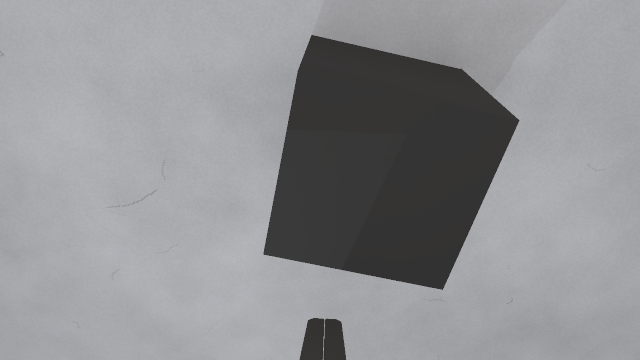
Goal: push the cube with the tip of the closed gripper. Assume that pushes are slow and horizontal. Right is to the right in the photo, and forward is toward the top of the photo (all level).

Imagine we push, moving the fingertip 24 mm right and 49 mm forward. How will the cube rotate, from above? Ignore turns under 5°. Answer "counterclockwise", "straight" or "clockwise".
counterclockwise

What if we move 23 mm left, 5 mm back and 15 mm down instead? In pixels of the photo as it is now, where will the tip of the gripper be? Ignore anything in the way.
(265, 301)

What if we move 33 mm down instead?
(327, 264)

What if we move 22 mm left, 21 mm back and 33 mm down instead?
(275, 302)

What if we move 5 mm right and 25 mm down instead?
(338, 277)
